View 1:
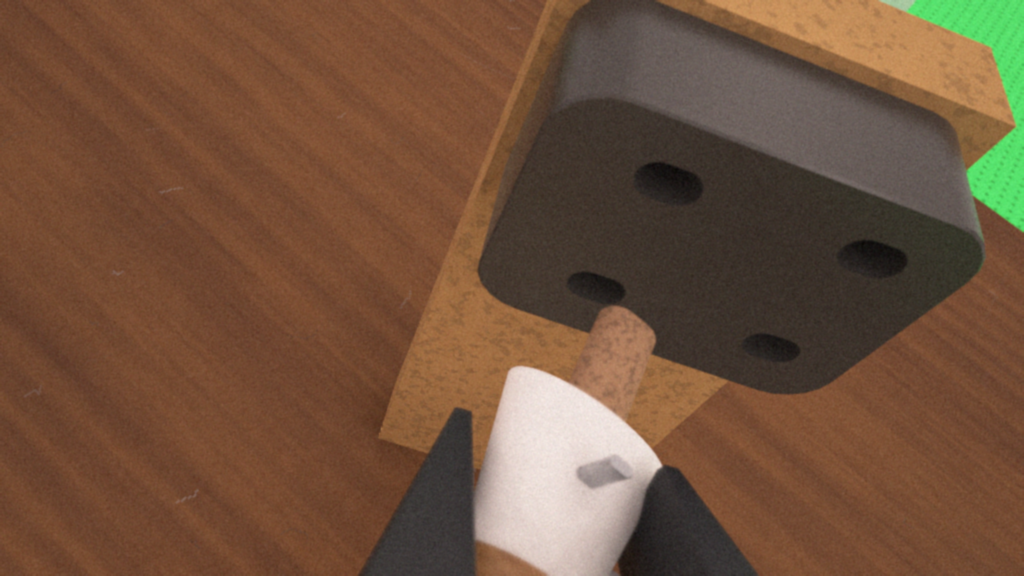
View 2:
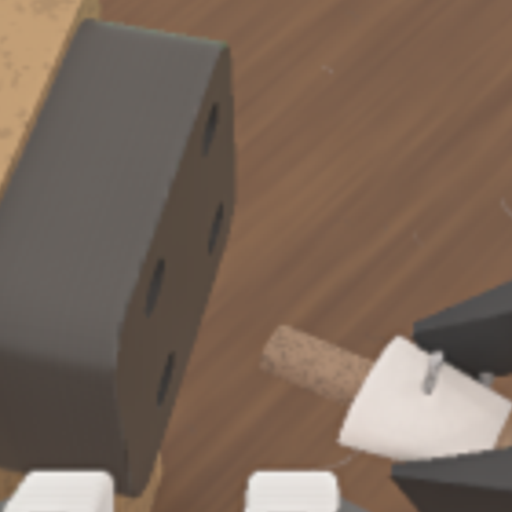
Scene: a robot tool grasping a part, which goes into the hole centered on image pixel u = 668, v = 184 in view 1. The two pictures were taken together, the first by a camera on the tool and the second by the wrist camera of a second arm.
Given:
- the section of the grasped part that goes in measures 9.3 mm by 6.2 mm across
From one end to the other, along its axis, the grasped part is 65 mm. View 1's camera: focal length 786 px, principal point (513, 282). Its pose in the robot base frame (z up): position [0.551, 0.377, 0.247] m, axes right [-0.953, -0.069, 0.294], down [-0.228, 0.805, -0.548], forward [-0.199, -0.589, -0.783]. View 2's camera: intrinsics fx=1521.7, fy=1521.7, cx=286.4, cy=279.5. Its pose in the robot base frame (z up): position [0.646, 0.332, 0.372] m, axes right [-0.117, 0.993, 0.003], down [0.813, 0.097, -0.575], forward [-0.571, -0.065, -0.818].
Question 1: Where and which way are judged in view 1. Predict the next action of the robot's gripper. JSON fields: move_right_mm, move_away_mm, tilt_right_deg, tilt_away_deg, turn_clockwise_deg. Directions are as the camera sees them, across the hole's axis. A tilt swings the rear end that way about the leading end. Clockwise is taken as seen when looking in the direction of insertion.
{"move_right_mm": 3.8, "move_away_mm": -10.2, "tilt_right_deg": 12, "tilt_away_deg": 4, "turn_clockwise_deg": -16}
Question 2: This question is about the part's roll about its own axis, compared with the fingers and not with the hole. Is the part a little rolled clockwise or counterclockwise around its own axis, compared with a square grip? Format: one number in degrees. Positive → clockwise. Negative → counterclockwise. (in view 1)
14
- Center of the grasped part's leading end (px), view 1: (627, 326)
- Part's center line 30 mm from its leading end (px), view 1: (553, 506)
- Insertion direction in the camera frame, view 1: [0.18, -0.77, 0.61]
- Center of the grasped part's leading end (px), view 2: (271, 346)
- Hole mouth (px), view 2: (154, 287)
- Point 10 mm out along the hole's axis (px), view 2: (214, 299)
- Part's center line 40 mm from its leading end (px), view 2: (497, 442)
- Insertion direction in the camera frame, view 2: [-0.97, -0.19, 0.13]
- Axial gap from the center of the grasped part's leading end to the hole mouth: 19.2 mm
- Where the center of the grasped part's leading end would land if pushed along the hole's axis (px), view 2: (159, 324)
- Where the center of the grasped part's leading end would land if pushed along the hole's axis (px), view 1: (638, 229)
